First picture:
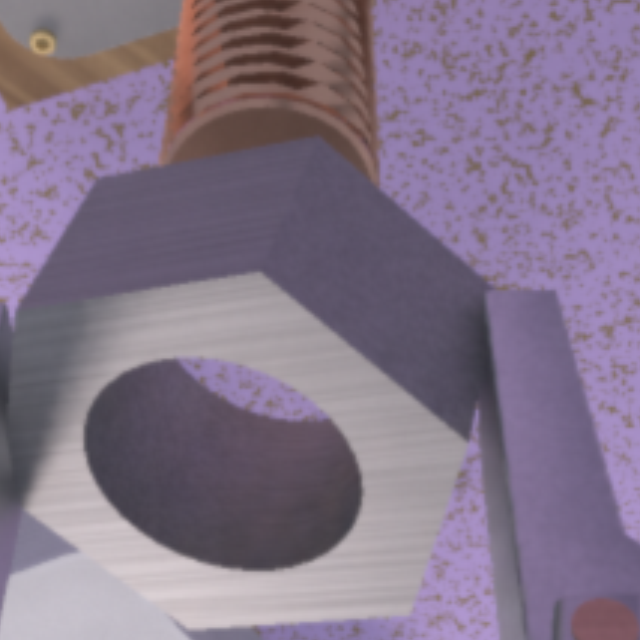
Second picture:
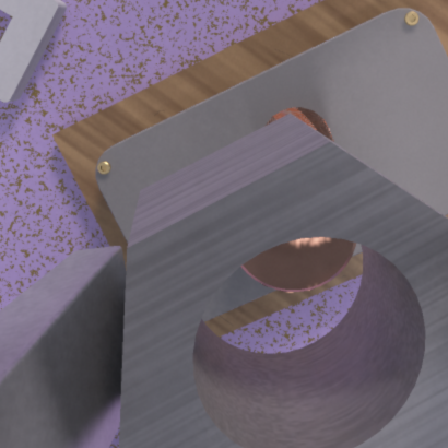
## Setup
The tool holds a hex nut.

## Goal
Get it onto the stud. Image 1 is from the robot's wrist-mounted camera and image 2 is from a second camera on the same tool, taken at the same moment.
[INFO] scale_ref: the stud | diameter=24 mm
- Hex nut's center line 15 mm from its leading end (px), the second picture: x=301, y=325
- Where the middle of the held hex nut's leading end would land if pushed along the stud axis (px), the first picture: x=283, y=200
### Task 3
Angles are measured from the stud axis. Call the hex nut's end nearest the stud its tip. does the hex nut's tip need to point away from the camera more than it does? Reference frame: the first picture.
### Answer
no
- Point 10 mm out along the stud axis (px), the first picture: x=265, y=253
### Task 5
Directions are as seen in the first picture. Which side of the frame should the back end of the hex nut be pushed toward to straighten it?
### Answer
Right
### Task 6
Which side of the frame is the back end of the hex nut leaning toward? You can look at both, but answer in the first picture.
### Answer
Left
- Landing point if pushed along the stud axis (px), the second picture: x=282, y=225
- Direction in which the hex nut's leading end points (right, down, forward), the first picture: [0.22, -0.58, 0.78]
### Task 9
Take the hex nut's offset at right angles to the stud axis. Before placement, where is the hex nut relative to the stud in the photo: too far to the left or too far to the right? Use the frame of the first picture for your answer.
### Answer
It's too far to the right.
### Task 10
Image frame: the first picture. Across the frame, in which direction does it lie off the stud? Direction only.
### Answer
right
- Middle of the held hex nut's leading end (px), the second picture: x=277, y=270
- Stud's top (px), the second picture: x=292, y=230
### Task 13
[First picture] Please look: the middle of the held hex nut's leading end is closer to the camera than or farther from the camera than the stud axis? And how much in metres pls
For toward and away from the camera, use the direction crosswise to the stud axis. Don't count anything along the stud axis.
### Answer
0.0009 m farther
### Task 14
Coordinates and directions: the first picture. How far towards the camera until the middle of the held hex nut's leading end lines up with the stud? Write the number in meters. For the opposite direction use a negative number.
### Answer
+0.0009
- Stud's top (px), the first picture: x=268, y=193
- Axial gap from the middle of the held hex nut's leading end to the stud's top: 0.0195 m
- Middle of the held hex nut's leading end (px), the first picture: x=278, y=323
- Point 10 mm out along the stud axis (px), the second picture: x=290, y=251
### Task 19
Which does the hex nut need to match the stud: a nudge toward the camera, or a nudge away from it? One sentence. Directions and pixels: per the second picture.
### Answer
It needs a nudge away from the camera.
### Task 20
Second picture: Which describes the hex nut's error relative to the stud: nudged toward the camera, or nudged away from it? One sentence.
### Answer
It's nudged toward the camera.
